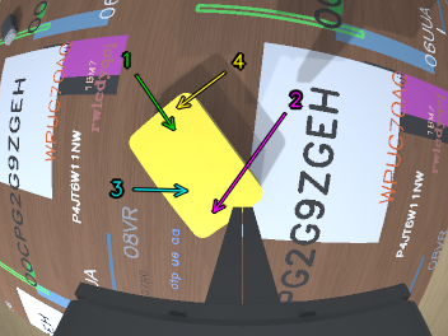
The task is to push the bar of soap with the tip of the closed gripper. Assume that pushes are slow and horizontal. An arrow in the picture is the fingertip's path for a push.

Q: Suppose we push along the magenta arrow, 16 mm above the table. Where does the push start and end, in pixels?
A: From [284, 113] to [214, 211]

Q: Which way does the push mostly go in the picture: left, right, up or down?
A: down

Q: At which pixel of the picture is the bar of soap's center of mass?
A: [196, 165]

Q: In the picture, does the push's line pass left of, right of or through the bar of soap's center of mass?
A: Right of it

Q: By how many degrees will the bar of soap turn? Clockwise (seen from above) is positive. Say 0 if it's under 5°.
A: 41
